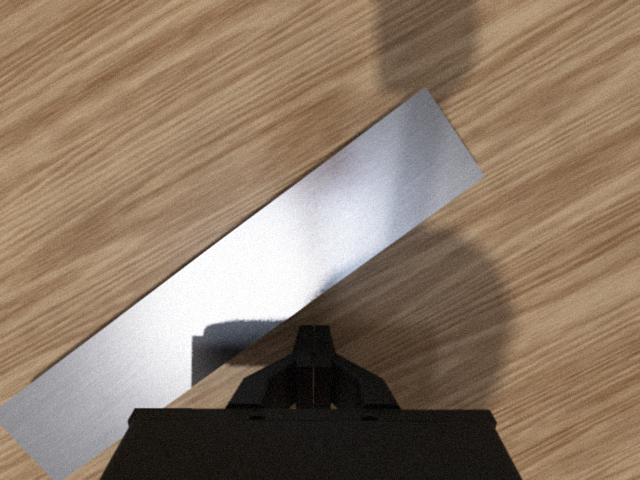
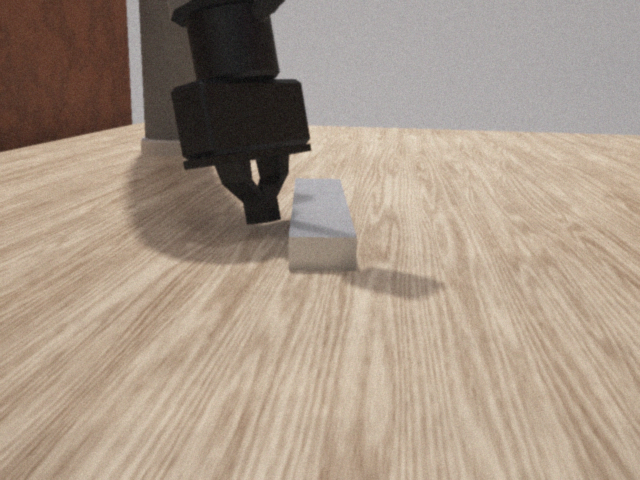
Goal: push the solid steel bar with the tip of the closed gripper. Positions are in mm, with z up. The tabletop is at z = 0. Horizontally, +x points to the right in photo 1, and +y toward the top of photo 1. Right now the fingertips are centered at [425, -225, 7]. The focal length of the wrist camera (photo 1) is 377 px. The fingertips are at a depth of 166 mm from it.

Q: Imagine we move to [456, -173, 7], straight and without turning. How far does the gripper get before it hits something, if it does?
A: About 19 mm
